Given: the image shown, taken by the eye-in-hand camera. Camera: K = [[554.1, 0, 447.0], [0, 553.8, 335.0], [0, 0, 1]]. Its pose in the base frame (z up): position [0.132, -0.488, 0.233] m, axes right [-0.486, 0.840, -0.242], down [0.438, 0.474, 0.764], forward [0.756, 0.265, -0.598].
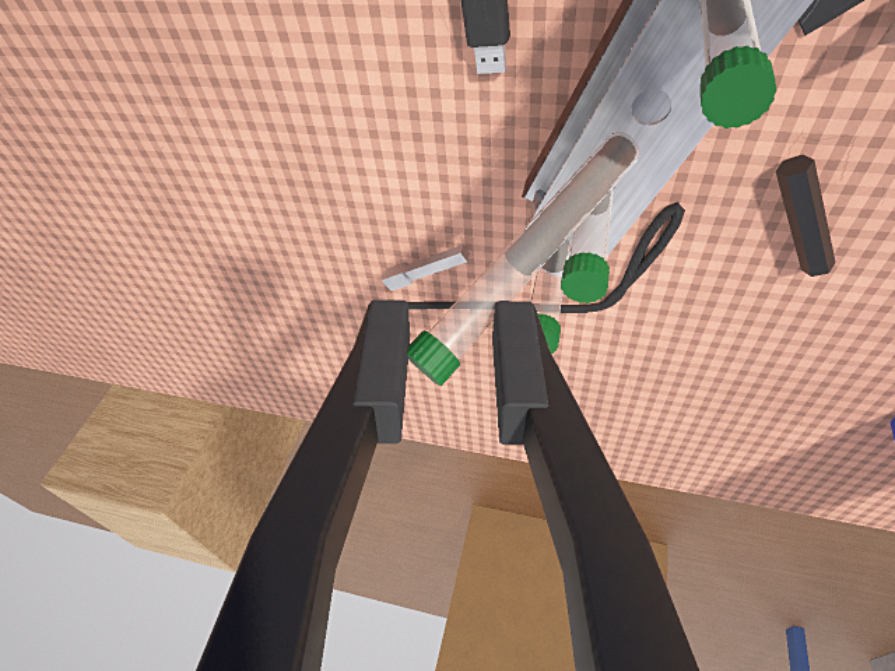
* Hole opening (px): (651, 107)
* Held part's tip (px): (625, 145)
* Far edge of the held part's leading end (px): (626, 158)
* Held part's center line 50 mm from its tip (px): (521, 260)
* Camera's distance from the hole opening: 20.1 cm
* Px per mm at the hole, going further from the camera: 3.0
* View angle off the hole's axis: 28.7°
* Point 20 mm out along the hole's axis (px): (649, 142)
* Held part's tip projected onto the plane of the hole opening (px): (627, 117)
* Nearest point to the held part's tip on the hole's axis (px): (649, 136)
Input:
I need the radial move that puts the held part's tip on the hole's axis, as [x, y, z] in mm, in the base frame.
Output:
[-6.8, 3.2, 0.0]
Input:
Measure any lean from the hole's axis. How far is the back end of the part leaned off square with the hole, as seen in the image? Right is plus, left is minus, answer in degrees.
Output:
-32.1°
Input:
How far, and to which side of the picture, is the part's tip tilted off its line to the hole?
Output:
32.1° to the right
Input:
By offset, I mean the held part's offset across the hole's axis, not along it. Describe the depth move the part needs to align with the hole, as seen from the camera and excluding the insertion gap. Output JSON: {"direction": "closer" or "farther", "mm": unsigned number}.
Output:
{"direction": "closer", "mm": 2.9}
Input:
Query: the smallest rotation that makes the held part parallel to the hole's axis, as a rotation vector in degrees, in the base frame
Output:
[-16, -31, 0]
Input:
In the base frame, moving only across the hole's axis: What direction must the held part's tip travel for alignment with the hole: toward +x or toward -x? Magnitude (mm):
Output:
-x, 6.8 mm
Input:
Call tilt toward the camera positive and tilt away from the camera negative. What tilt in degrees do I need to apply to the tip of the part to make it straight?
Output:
-14.4°
